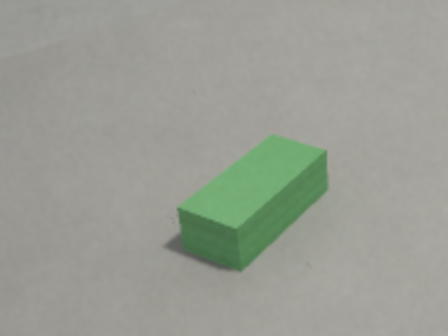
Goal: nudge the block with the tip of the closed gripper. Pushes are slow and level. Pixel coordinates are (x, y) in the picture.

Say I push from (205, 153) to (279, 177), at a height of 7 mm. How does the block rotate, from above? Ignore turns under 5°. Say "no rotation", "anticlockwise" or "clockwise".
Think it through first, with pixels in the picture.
In the picture, it goes mostly right.
The center of mass is at (257, 197). Projected to the push's height, it's at (258, 201).
The push's line passes above the center of mass.
Pushing right, above the center of mass, turns it clockwise.
Answer: clockwise
